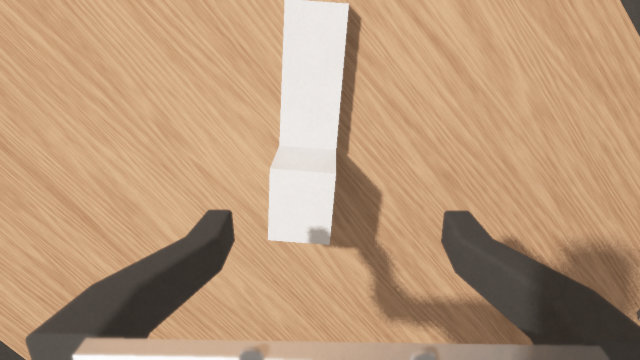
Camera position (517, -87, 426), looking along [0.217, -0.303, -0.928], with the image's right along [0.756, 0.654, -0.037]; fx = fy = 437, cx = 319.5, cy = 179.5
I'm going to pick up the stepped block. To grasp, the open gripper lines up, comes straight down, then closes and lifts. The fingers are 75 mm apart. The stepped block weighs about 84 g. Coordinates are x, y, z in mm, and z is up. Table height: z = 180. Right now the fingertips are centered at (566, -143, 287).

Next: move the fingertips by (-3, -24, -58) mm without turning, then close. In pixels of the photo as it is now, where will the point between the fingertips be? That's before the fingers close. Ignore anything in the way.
(300, 200)

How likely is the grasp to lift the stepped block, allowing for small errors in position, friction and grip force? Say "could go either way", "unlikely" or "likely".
could go either way

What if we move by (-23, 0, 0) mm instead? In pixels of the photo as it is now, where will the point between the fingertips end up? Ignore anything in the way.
(287, 187)

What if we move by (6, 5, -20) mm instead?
(355, 204)

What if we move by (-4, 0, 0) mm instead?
(328, 220)

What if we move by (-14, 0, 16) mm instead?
(303, 224)
